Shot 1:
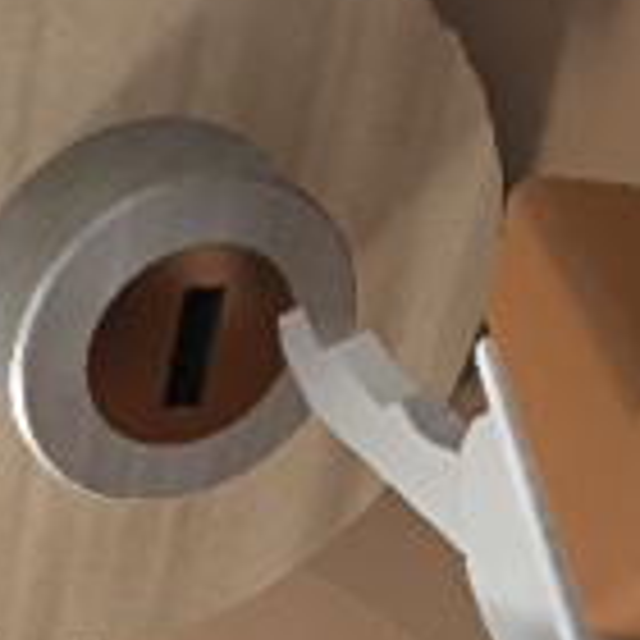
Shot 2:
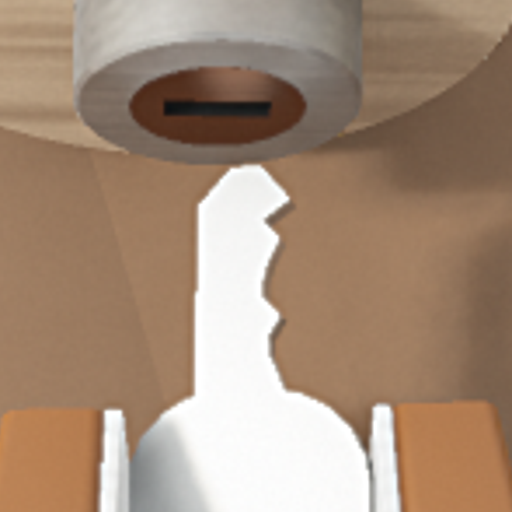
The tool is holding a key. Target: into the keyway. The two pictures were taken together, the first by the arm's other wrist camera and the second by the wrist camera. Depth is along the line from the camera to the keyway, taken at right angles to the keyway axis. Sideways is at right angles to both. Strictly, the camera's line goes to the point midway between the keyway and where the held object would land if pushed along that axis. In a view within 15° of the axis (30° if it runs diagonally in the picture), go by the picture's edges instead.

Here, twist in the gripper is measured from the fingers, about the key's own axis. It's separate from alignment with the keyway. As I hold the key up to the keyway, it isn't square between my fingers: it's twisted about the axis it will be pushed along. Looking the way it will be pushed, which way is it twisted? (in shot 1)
Counterclockwise
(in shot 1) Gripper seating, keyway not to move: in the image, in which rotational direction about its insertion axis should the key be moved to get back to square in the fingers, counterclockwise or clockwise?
Clockwise
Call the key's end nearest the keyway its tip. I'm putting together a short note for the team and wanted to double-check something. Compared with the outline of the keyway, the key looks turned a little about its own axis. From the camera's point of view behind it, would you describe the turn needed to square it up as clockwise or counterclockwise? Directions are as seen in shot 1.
Clockwise
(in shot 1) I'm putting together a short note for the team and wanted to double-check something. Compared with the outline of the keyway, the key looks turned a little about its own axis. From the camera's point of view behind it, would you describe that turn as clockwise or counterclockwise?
Counterclockwise
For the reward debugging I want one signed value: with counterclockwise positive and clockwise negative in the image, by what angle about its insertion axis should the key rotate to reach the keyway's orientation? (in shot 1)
-19.9°
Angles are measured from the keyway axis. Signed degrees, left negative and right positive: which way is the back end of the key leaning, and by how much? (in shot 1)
+3.0°
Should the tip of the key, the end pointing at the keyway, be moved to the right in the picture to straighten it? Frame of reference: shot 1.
Yes
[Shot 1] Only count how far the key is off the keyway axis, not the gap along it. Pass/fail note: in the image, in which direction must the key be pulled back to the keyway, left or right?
Left
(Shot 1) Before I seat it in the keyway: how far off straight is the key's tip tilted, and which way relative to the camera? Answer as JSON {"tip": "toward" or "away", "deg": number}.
{"tip": "toward", "deg": 3.2}
